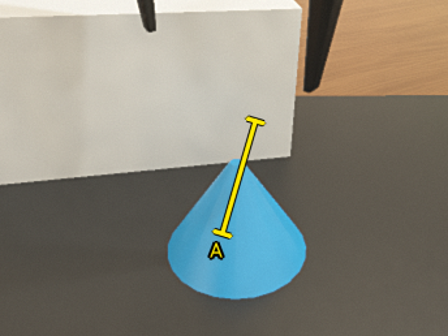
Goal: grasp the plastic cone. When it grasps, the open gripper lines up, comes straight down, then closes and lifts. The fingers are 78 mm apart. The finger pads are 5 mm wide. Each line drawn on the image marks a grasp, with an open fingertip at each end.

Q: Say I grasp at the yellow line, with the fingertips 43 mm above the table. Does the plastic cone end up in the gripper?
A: No
